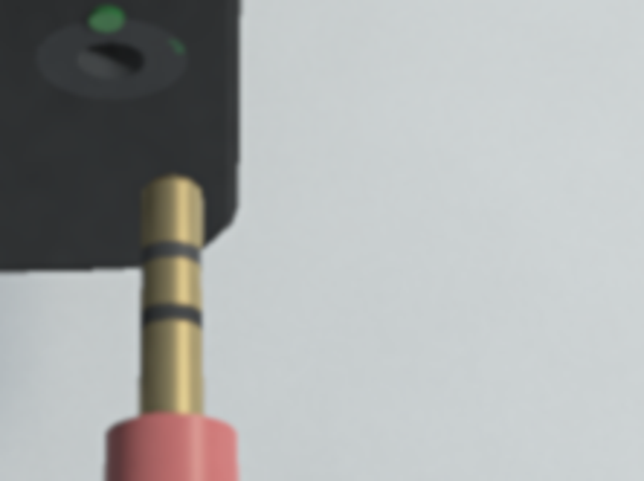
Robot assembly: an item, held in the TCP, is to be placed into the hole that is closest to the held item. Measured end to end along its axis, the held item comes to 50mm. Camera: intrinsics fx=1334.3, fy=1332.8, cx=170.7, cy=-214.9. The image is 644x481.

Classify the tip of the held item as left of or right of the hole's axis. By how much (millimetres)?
right, 4 mm
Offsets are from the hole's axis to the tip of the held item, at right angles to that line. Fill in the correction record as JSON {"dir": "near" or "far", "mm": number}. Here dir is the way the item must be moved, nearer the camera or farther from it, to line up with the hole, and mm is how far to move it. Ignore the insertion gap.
{"dir": "near", "mm": 1}
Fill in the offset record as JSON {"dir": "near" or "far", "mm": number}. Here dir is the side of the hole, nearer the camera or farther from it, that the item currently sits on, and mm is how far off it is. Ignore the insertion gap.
{"dir": "far", "mm": 1}
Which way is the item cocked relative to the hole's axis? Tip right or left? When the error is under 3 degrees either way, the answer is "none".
none
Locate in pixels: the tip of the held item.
[171, 185]
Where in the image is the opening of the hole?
[111, 60]
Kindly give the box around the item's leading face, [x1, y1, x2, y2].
[150, 175, 191, 194]
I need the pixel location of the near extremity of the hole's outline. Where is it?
[111, 41]
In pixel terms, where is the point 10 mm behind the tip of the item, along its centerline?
[171, 357]
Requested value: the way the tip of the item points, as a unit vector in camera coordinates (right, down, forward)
[0.00, -0.73, 0.69]
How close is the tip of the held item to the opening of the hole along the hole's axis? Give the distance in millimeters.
8 mm
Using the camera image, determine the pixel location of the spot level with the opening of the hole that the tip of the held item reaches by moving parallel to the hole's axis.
[170, 69]
